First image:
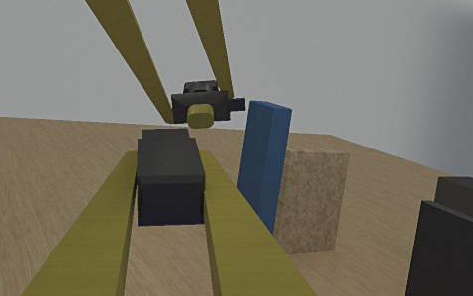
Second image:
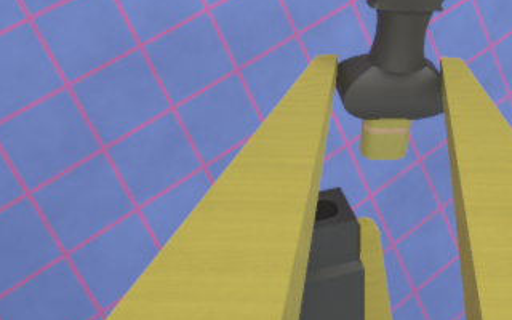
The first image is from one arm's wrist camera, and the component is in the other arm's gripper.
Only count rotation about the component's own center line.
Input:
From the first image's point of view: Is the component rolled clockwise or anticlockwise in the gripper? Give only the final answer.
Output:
Clockwise

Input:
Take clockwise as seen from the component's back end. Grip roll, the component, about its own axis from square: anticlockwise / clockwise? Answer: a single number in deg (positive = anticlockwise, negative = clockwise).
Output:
16

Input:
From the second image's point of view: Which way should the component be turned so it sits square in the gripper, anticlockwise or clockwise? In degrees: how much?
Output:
Clockwise, 16°

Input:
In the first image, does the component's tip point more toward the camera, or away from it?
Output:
Toward
